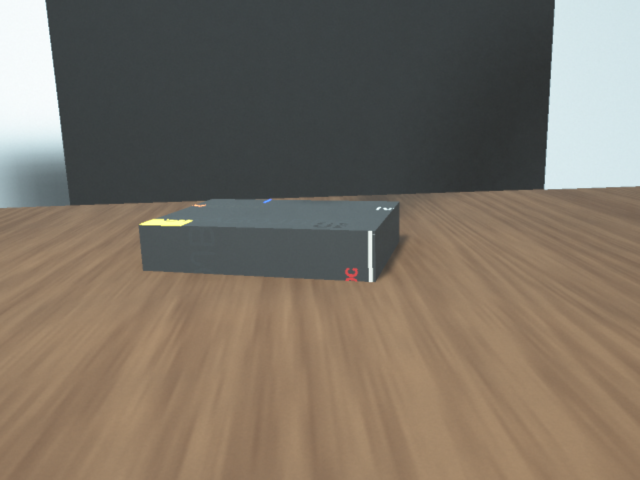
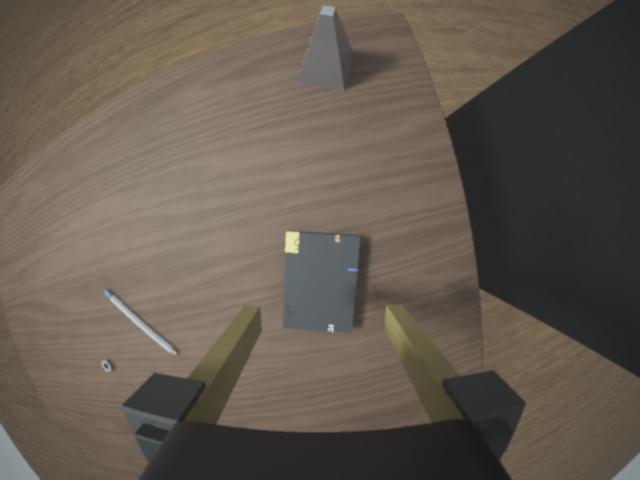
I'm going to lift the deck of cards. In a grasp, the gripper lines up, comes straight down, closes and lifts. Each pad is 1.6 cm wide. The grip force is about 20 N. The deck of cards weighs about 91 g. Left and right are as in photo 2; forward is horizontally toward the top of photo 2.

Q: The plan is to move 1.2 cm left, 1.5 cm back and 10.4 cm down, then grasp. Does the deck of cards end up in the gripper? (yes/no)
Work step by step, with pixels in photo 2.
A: Open fingertips: (272, 292) and (348, 291)
Their height above the table: 1.1 cm
Way in: a finger hits the deck of cards at (349, 301).
Answer: no

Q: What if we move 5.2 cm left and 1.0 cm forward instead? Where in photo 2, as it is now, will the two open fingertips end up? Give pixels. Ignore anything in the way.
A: (181, 297) and (296, 301)

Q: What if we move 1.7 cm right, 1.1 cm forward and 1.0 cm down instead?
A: (291, 295) and (408, 293)

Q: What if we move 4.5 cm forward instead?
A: (258, 243) and (388, 241)

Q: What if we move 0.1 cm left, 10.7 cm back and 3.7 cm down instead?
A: (278, 414) and (364, 414)

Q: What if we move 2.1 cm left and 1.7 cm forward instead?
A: (225, 289) and (350, 289)

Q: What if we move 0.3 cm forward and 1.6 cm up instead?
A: (255, 323) and (391, 321)

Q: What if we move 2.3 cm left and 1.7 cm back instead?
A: (227, 341) and (345, 343)

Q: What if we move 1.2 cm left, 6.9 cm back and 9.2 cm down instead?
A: (272, 347) and (348, 348)
